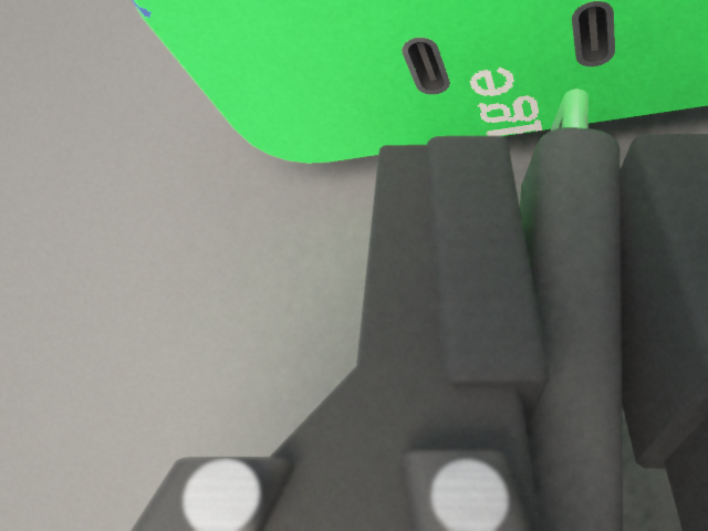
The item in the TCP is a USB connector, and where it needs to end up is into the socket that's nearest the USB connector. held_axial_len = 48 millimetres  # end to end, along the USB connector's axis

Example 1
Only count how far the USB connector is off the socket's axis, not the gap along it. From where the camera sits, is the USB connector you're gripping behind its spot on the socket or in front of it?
Behind
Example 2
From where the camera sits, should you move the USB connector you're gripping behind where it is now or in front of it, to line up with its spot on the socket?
In front
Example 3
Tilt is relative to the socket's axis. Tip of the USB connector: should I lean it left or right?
Left.
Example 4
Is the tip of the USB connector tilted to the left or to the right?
The tip is tilted to the right.
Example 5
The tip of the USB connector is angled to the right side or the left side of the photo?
It is angled to the right side.
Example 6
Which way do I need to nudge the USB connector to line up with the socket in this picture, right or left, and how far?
Right, 3.3 mm
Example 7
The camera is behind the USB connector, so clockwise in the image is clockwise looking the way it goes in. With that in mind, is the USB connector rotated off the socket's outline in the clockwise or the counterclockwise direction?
It's rotated off in the clockwise direction.
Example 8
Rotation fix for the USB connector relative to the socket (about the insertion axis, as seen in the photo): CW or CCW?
CCW
